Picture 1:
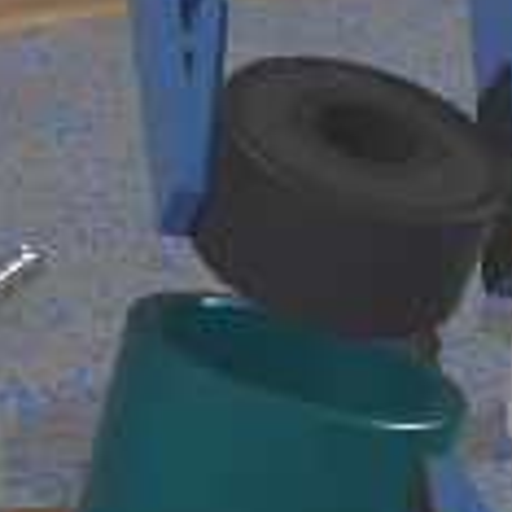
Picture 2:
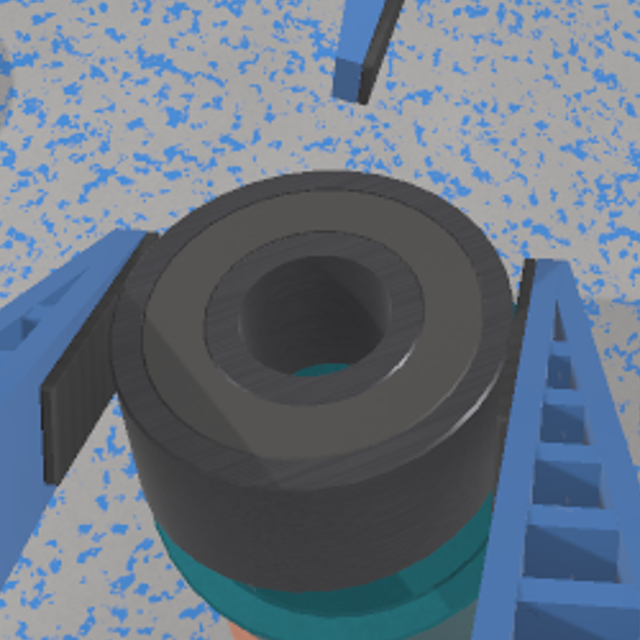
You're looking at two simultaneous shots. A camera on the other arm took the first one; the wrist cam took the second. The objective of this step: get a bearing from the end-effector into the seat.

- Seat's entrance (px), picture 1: (298, 352)
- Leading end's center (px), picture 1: (326, 246)
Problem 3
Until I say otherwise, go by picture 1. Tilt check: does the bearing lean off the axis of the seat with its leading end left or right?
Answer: Left
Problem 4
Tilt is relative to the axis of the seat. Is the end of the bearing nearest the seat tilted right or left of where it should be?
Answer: left
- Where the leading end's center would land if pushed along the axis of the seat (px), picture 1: (297, 346)
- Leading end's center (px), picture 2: (327, 420)
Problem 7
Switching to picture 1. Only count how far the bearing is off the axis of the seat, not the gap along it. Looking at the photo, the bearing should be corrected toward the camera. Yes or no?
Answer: Yes
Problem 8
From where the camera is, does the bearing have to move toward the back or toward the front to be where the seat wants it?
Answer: front
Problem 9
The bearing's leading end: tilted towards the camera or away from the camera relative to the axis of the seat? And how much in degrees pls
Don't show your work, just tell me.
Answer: 20° away
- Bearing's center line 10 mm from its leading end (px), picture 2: (321, 365)
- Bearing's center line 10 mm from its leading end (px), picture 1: (347, 187)
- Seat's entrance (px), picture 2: (353, 431)
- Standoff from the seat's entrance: 15 mm
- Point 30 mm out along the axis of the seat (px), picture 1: (358, 145)
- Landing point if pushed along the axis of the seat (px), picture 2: (348, 452)
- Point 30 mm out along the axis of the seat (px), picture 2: (309, 358)
